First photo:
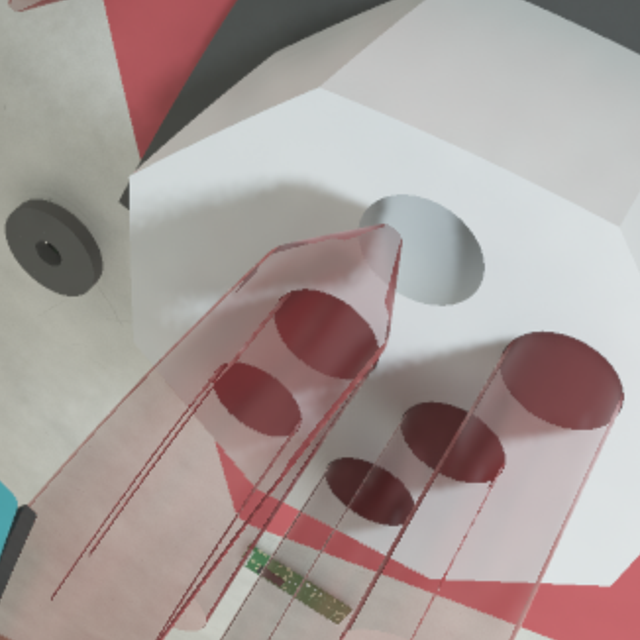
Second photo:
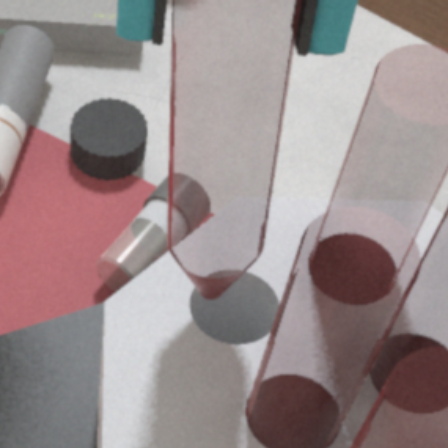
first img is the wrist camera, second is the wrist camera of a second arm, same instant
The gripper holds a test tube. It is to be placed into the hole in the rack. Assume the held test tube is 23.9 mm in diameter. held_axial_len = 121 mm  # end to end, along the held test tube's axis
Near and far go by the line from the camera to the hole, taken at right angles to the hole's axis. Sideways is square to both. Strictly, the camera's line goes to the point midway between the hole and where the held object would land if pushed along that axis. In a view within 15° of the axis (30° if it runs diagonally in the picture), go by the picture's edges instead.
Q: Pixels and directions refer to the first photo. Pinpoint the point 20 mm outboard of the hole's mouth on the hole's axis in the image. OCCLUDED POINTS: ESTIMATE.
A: (368, 320)
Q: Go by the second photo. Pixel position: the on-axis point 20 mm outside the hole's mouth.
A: (246, 260)
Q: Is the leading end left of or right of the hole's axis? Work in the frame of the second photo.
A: left
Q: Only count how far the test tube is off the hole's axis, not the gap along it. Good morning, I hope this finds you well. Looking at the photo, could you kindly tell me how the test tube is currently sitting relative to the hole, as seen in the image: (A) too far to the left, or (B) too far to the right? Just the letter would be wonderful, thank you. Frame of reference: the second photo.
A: A
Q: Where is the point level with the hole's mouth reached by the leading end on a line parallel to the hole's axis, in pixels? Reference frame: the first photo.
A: (402, 219)
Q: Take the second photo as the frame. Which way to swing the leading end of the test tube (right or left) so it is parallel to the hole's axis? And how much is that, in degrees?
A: left, 4 degrees
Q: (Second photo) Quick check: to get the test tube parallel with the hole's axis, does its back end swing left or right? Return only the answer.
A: right
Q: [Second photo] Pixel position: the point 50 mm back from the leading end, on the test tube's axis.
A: (222, 155)
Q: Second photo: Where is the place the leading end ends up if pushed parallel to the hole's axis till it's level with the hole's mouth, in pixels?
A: (208, 304)
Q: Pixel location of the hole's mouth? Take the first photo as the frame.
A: (420, 252)
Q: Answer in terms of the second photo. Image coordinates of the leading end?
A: (211, 290)
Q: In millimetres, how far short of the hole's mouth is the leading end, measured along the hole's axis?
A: 6.2 mm
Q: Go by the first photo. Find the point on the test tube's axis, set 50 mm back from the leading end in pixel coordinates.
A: (216, 424)
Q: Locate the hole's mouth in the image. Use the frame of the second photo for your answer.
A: (234, 306)
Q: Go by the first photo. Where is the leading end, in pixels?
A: (386, 239)
